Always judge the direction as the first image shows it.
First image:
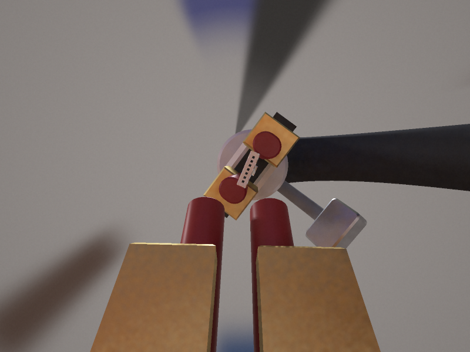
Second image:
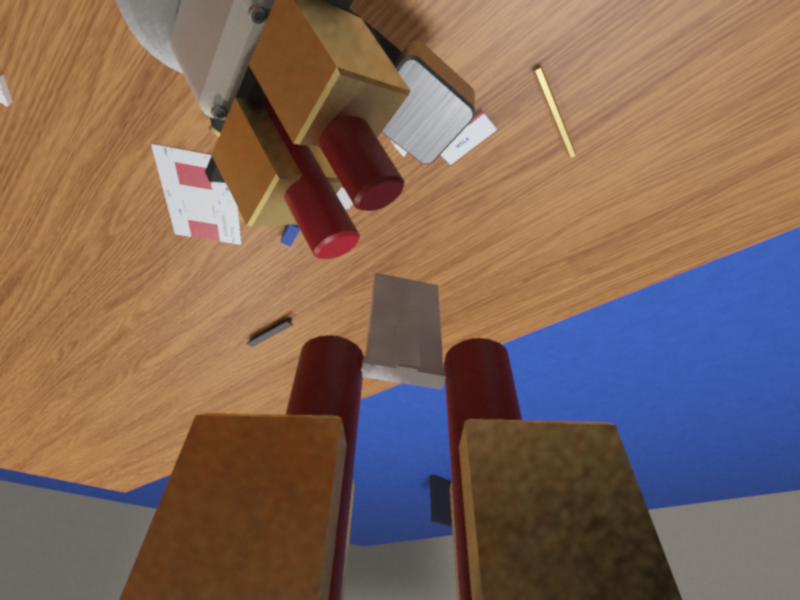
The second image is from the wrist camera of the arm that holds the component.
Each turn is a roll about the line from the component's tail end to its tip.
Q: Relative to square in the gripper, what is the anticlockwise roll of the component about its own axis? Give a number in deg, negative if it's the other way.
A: 14
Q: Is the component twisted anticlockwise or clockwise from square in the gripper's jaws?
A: Anticlockwise
